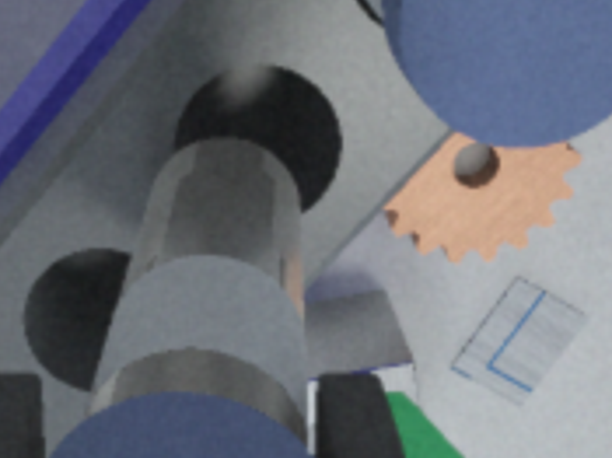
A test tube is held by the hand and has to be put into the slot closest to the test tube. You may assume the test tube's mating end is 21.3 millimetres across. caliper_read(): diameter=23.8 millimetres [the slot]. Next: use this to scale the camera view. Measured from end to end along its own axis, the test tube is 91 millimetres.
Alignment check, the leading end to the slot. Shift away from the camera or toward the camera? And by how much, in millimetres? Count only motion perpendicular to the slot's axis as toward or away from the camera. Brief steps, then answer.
Leading end at [224, 208], slot at [257, 148]
Gap along the axis ≈ 2.4 mm
Pushed straight in, it lands at [224, 203]
Its miss has a component of 48.6 px away from the camera
Scale that way ≈ 6.78 px/mm
Offset = 48.6 / 6.78 = 7.2 mm
Final answer: 7.2 mm toward

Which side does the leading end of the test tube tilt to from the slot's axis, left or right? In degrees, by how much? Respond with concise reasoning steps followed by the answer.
Leading end at [224, 208]
50 mm back along its center line: [204, 366]
If it were straight, that would be at [240, 358]
The difference has a component of 37.1 px left
At about 9.52 px/mm, that's 37.1 / 9.52 = 3.9 mm
Its rear end leans asin(3.9 / 50) = 4° that way, so its leading end points right
Final answer: 4° right

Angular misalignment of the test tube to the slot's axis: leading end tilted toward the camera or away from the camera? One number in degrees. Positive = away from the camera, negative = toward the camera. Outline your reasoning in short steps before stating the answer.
If it were straight, the test tube would be seen about 18° from end-on
It's seen about 19° from end-on
Its rear end leans 19 - 18 = 1° away from the camera, so its leading end points toward the camera
Final answer: -1

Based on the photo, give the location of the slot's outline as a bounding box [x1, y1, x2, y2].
[173, 64, 341, 228]

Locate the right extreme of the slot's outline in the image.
[341, 134]

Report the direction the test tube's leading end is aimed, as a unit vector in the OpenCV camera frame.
[0.08, -0.42, 0.90]

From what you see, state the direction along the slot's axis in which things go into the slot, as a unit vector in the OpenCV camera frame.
[0.00, -0.41, 0.91]
